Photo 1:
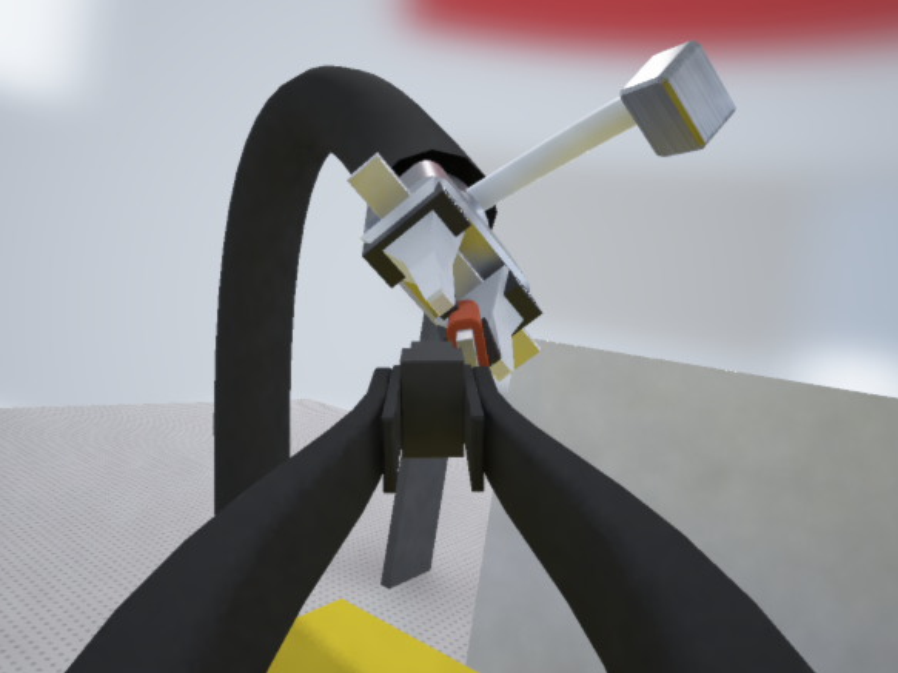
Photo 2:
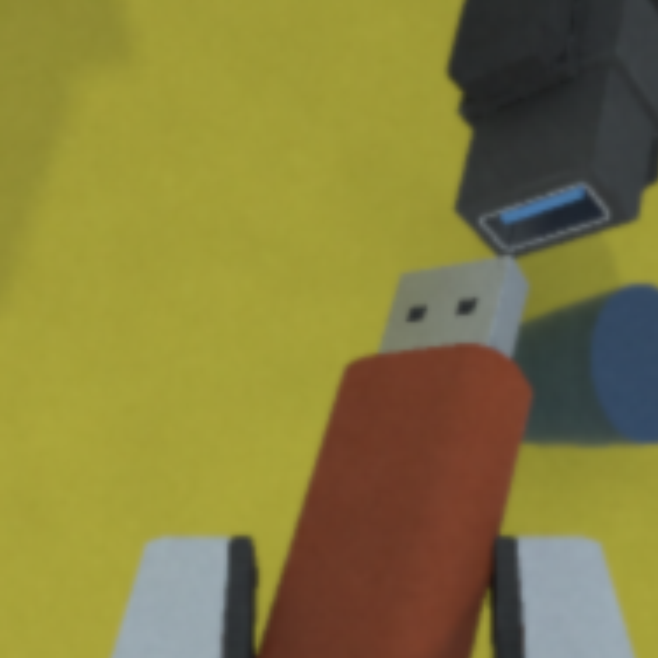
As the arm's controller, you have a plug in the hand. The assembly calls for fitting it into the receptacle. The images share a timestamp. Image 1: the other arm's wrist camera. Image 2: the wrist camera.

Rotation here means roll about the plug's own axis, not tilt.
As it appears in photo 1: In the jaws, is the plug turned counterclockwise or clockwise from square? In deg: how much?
29° clockwise

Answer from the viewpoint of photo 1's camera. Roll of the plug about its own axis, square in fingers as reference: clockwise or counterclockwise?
clockwise

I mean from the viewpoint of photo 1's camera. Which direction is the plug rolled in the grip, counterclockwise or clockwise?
clockwise

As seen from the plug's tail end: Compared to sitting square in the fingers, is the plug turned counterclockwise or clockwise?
counterclockwise
